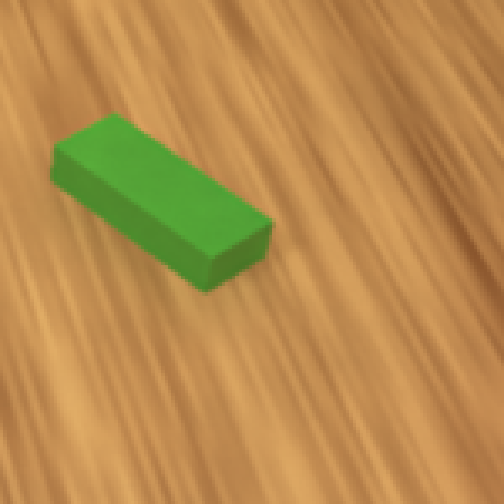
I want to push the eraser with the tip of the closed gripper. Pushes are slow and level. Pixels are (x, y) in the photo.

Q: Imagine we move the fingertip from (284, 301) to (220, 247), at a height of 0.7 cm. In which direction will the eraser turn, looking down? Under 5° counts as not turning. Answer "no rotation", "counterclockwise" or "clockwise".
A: no rotation
